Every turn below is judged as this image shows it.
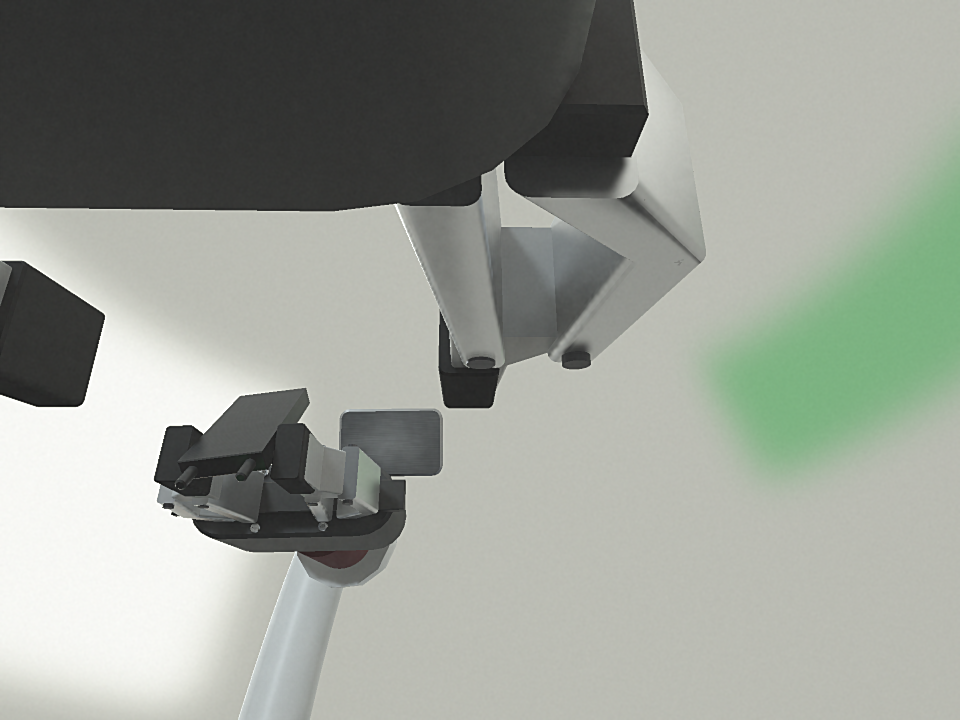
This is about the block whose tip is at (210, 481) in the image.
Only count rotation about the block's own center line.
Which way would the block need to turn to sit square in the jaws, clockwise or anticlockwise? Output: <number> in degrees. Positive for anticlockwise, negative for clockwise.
-6.6
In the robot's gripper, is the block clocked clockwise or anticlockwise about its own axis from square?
Anticlockwise
